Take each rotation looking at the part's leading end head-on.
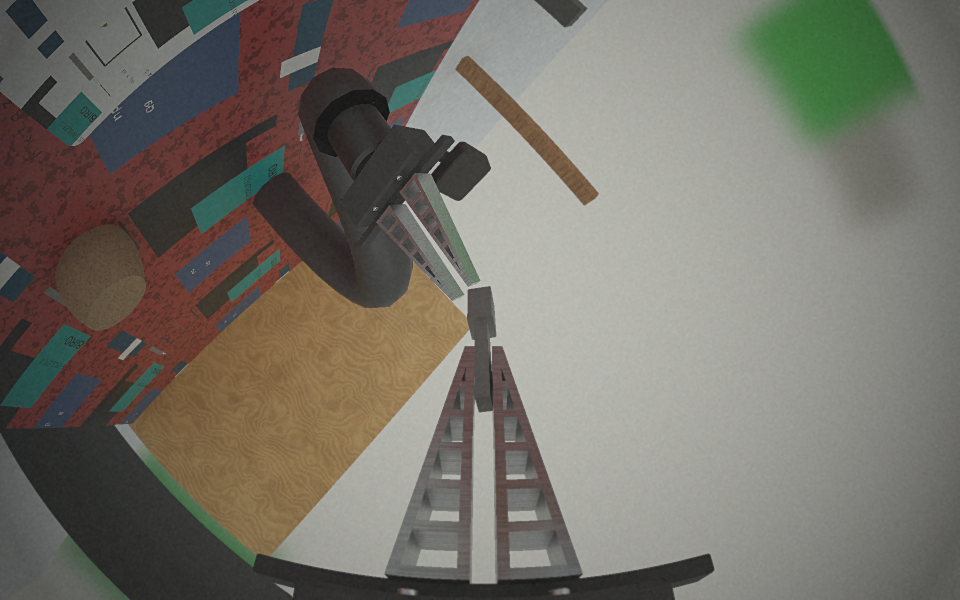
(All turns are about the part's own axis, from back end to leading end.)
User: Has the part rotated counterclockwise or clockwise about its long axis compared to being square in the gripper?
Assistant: clockwise
